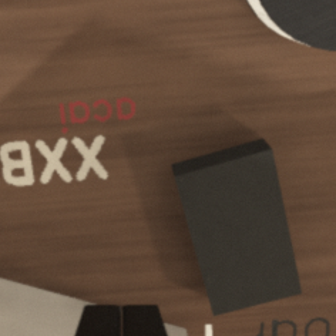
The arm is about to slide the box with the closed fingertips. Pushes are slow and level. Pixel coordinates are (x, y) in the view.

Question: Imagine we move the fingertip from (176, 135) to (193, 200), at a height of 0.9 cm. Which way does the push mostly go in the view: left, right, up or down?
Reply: down

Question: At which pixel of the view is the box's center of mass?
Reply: (237, 229)

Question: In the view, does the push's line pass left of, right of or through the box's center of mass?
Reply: Left of it

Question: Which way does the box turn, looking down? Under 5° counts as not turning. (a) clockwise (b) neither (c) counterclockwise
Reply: c
